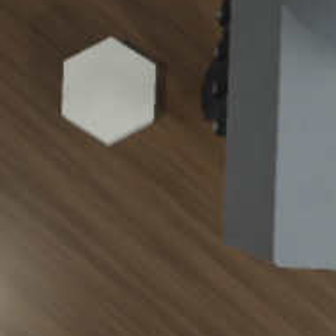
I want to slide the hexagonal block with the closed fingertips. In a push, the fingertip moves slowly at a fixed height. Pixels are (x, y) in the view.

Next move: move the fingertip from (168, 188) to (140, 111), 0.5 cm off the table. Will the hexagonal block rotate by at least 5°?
Yes.
